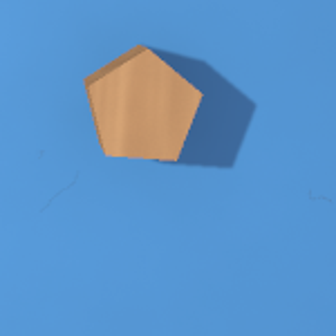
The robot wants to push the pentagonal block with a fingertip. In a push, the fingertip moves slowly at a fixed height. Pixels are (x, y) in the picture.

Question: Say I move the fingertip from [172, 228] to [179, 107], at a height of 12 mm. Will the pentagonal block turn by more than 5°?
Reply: Yes
